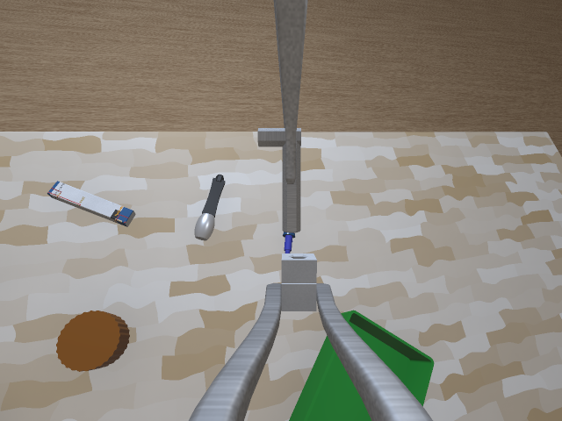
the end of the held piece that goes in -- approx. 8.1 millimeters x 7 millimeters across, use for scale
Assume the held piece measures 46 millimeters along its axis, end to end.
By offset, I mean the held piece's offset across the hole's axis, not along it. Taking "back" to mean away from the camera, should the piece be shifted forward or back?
back
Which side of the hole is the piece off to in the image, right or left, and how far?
Left, 3.2 mm
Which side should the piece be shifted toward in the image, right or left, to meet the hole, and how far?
Right, 3.2 mm
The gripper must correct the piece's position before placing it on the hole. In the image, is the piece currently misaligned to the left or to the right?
To the left
